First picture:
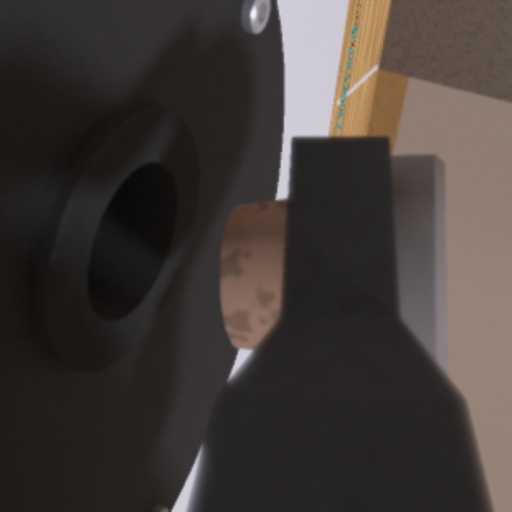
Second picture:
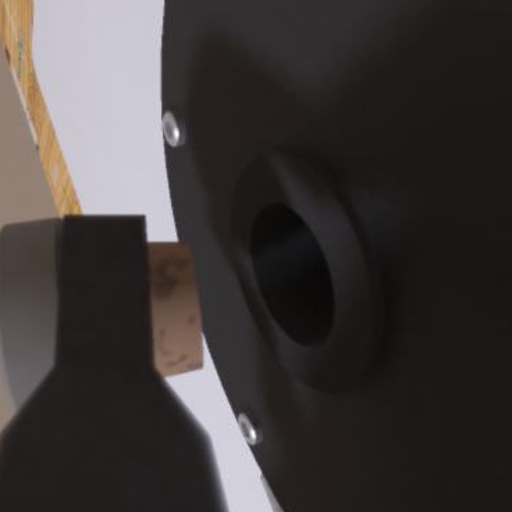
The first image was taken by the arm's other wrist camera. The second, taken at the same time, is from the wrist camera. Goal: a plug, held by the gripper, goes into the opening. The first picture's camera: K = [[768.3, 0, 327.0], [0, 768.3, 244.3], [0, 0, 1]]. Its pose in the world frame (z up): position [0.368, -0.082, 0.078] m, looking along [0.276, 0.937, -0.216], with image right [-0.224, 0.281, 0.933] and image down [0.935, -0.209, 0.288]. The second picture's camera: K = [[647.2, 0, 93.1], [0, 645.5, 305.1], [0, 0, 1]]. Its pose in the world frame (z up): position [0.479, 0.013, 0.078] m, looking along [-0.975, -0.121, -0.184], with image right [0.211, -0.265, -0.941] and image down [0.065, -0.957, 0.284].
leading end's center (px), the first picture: (240, 276)
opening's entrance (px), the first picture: (136, 242)
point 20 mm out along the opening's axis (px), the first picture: (287, 291)
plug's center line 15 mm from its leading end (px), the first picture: (367, 276)
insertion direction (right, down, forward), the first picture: [-0.93, -0.29, 0.22]
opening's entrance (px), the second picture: (288, 275)
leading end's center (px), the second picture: (193, 305)
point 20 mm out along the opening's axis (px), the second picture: (151, 318)
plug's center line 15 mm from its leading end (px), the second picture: (80, 319)
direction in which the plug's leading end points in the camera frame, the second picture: [0.99, -0.12, -0.08]
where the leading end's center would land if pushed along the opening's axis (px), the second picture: (288, 275)
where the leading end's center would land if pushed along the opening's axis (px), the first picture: (136, 242)

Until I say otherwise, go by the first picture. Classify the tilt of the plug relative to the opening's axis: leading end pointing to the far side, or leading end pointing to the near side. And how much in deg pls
2° to the near side

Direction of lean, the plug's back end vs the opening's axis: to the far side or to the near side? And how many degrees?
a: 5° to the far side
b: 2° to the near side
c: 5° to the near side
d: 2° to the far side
d

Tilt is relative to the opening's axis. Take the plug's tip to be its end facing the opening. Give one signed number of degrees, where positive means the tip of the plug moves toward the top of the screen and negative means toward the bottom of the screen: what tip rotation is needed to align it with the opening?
18

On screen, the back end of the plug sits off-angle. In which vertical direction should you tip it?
Down

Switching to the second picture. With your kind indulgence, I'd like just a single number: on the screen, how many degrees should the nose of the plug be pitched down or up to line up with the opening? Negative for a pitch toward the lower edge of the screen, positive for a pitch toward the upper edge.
+10°

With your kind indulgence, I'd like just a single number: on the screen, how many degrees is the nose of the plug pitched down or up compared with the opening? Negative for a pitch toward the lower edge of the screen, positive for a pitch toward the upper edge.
-10°
